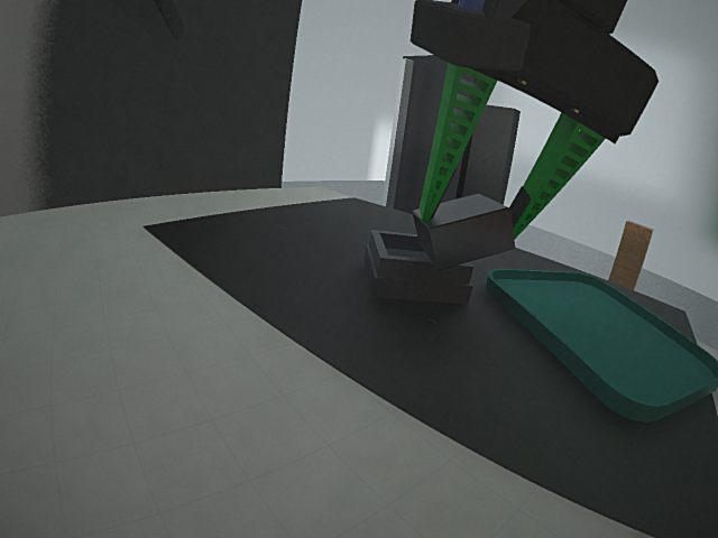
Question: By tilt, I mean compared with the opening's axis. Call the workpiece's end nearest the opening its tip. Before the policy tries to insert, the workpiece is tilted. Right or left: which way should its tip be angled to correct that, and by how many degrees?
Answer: Left, 21.3 degrees
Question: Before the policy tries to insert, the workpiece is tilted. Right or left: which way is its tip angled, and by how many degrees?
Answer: Right, 21.3 degrees
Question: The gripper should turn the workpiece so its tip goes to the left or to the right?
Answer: So the tip goes to the left.
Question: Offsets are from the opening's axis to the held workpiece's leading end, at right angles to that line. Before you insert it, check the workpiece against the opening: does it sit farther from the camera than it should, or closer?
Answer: Closer
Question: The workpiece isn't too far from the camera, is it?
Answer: No, it isn't.
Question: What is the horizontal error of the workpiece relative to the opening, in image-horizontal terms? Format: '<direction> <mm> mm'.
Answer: right 31 mm
